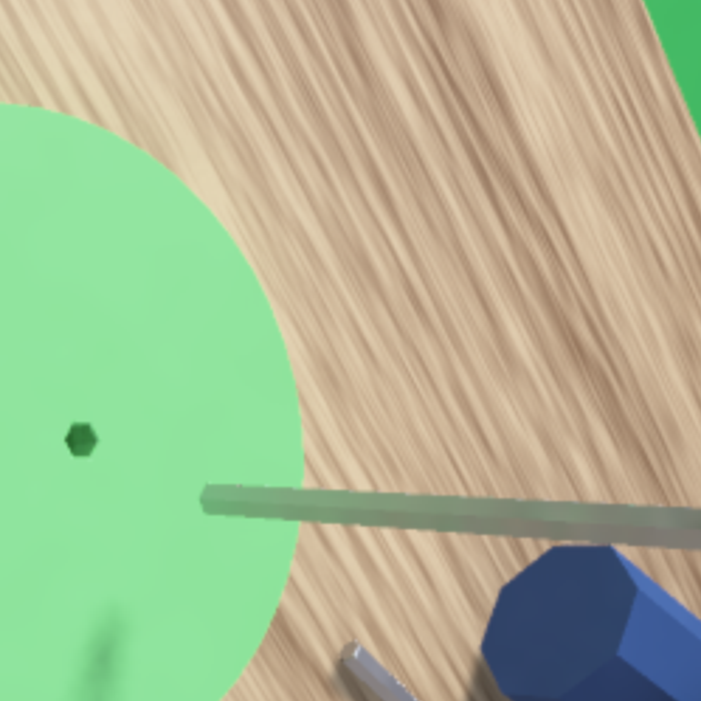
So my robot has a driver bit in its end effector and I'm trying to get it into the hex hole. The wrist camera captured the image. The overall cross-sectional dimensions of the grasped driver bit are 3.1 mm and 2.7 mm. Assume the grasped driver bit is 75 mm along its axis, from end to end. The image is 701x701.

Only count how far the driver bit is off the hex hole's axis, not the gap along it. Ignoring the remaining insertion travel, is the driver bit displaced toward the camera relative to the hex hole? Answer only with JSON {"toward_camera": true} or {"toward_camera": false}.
{"toward_camera": false}
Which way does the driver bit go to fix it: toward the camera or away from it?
Toward the camera, 6.5 mm.
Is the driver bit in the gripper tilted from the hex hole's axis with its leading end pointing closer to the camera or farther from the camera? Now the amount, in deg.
Closer, 6.5 deg
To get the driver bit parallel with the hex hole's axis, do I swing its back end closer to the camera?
Yes
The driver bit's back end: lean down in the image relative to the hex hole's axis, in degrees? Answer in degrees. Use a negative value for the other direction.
5.9
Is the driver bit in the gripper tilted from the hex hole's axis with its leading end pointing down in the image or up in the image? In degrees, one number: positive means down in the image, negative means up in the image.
-5.9
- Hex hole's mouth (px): [81, 440]
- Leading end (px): [209, 498]
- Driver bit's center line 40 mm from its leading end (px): [629, 524]
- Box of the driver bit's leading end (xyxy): [197, 483, 221, 514]
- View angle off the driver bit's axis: 44.8 deg
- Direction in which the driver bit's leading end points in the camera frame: [-0.65, -0.08, 0.76]
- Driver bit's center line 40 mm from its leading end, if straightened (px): [586, 469]
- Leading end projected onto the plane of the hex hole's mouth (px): [147, 503]
